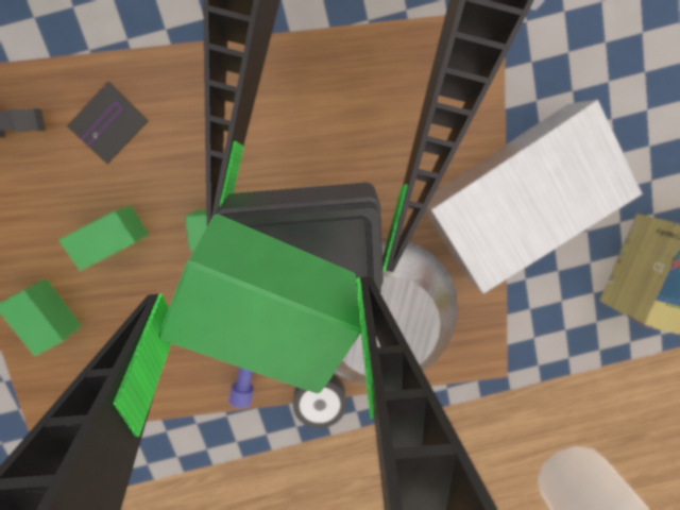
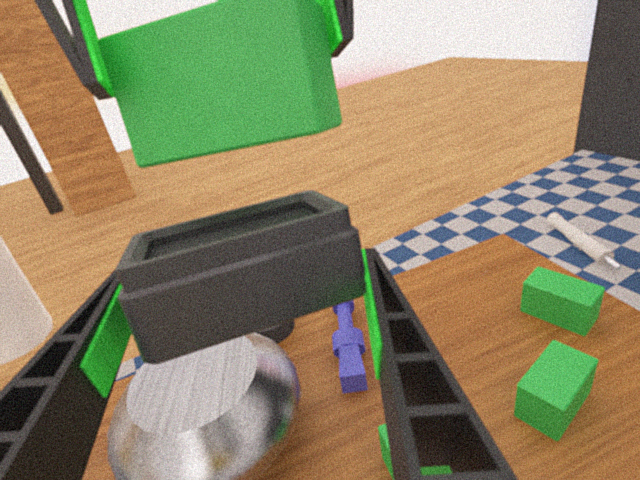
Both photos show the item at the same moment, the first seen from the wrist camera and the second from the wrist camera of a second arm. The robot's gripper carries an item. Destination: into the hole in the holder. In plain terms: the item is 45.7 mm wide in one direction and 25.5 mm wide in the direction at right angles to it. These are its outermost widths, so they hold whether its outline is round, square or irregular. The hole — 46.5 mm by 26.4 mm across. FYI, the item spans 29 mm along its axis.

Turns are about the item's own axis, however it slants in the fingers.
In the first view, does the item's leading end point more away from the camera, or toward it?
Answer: Away
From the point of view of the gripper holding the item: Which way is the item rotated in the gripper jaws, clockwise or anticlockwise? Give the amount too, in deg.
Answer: Clockwise, 32°
